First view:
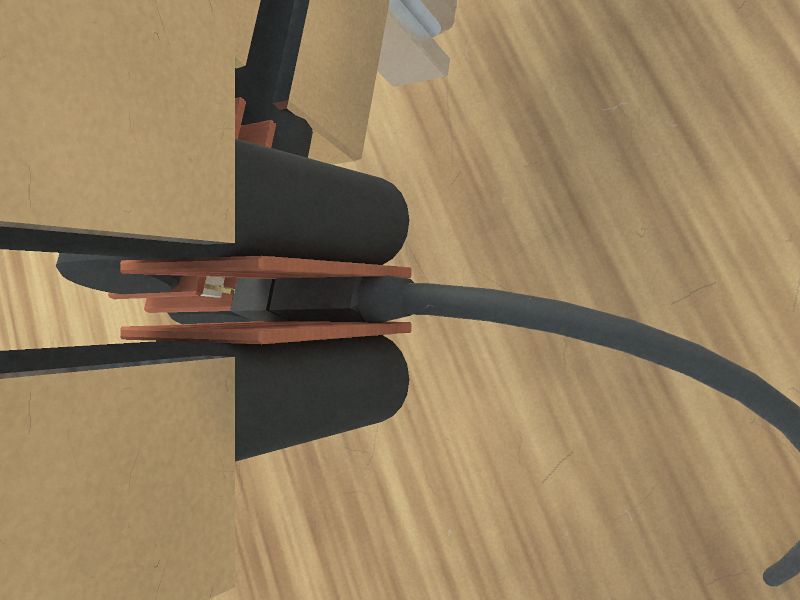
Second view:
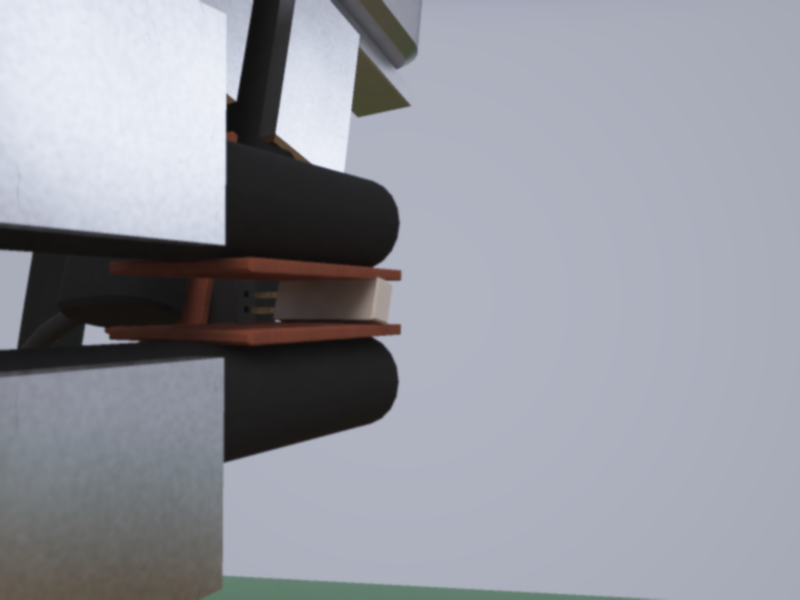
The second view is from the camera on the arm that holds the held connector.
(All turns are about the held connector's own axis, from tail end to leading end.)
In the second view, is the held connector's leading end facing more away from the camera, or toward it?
Away
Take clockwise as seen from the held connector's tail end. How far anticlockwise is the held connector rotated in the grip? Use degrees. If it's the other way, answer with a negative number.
-13
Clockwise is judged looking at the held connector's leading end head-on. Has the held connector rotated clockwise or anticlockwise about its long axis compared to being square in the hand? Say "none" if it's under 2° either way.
Anticlockwise
